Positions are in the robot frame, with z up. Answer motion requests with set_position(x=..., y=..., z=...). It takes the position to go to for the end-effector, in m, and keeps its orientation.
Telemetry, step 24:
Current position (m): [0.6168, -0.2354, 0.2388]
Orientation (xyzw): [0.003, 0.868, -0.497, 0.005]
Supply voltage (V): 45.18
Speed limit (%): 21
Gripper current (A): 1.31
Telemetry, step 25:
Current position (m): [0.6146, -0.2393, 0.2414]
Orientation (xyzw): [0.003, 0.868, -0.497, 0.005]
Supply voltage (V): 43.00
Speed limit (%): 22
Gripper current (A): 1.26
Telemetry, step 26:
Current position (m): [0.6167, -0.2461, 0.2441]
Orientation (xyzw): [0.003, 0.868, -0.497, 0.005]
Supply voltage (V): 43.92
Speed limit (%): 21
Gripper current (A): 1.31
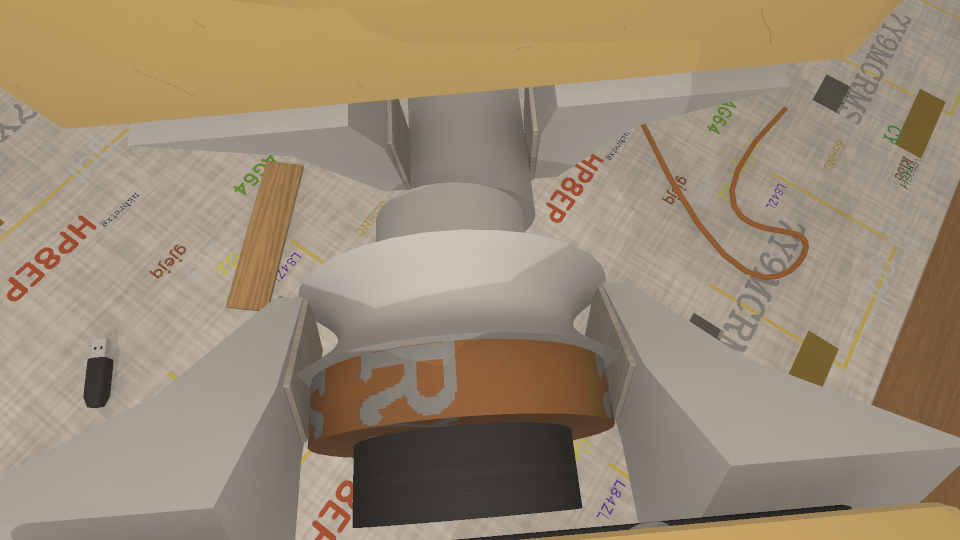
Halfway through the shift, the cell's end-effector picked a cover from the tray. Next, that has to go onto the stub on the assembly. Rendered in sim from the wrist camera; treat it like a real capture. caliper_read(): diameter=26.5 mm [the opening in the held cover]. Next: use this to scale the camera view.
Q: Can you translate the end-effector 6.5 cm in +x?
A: set_position(x=0.6817, y=-0.2461, z=0.2441)
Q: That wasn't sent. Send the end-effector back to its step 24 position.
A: set_position(x=0.6168, y=-0.2354, z=0.2388)
